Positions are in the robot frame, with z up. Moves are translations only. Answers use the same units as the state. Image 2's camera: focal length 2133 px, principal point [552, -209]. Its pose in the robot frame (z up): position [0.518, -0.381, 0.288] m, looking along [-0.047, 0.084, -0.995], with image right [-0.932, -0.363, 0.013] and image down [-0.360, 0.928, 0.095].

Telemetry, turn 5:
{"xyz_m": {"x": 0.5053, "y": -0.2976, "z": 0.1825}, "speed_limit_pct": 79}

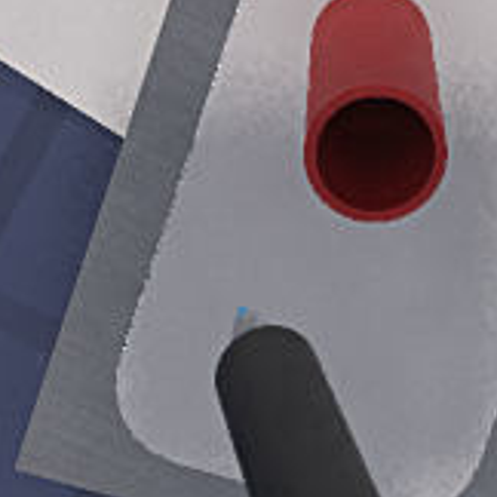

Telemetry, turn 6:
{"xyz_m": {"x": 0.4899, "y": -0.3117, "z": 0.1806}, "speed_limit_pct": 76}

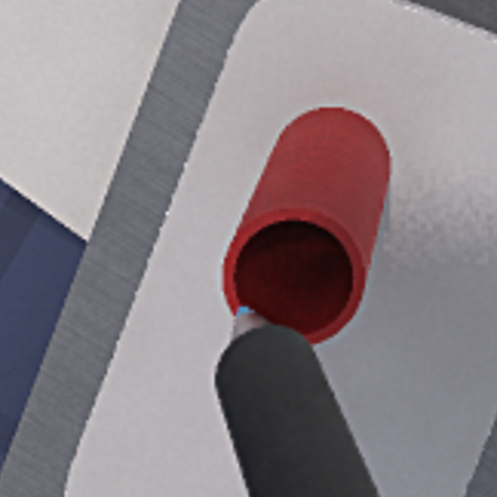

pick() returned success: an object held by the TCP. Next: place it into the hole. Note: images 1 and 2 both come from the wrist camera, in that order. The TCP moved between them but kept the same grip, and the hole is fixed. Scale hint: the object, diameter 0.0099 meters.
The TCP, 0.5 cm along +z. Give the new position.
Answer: {"x": 0.4899, "y": -0.3117, "z": 0.1856}
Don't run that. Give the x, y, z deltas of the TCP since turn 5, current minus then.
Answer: {"x": -0.0154, "y": -0.0141, "z": -0.0019}
